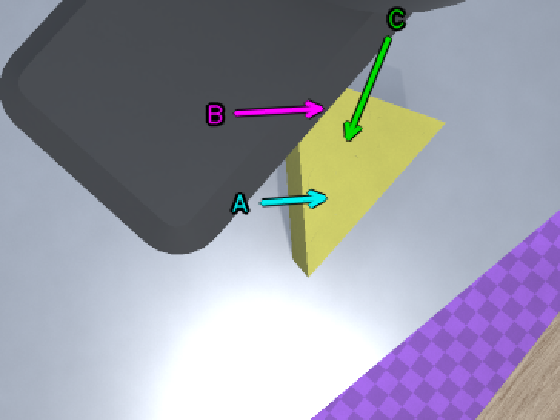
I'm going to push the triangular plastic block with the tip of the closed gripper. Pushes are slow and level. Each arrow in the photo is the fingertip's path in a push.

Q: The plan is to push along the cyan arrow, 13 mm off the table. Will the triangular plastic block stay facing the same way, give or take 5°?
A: No
